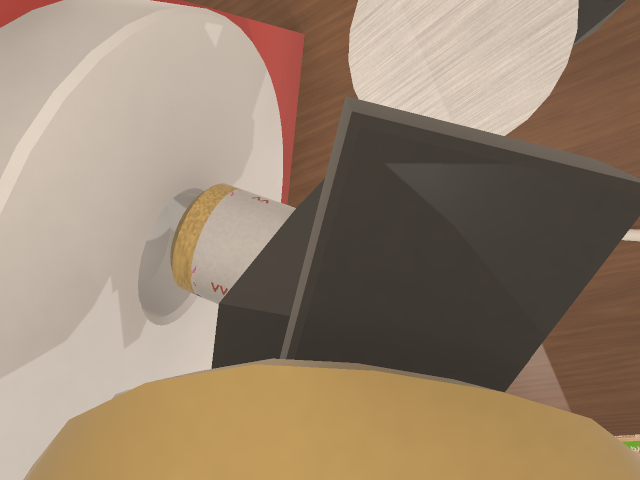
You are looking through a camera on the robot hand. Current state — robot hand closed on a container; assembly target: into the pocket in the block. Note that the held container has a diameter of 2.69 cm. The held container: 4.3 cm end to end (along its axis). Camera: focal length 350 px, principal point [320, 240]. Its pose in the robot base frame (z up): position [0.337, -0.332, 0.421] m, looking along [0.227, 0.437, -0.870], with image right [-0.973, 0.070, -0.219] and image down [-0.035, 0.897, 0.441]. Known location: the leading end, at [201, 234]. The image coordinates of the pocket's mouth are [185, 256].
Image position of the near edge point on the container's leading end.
[177, 226]
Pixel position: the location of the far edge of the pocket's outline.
[210, 260]
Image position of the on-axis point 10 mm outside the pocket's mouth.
[223, 266]
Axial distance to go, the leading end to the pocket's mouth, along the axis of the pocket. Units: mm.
3.4 mm
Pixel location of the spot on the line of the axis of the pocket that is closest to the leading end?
[197, 259]
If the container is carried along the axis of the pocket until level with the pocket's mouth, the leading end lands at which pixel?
[188, 231]
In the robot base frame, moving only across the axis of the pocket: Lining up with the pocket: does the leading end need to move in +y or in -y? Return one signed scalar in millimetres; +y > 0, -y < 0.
5.9
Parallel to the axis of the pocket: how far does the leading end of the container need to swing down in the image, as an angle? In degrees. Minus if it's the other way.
6.7
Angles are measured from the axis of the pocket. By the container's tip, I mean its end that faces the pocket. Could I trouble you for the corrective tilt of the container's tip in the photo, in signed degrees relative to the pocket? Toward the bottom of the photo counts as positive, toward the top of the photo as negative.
+6.7°
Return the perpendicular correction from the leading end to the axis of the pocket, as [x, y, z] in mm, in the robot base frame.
[1.3, 5.9, 1.9]
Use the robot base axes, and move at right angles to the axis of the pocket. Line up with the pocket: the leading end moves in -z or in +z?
+z
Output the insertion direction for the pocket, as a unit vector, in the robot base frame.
[0.98, -0.21, 0.00]
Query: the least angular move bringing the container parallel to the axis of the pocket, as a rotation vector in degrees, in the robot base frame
[-1, -4, 5]
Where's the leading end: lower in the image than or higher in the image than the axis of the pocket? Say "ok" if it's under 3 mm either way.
higher
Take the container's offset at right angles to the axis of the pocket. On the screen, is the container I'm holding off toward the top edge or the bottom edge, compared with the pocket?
top
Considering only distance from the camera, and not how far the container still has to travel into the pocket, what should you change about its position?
Move it farther from the camera
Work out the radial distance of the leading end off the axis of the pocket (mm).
6.4
